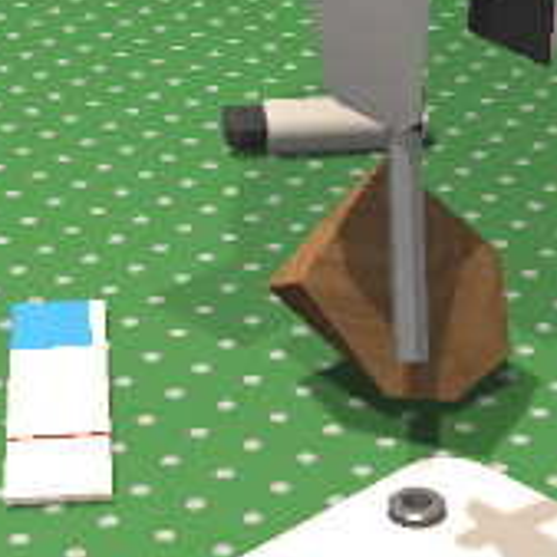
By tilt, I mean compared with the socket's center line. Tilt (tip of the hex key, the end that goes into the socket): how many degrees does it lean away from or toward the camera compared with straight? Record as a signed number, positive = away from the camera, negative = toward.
-27°
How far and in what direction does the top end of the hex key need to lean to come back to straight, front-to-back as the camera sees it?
27° toward the camera
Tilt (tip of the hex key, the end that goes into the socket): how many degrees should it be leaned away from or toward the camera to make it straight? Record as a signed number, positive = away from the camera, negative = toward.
27°
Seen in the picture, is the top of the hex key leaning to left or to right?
left
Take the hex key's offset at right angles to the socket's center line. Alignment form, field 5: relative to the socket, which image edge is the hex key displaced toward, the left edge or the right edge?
Left edge
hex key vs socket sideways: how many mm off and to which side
1.1 mm, left
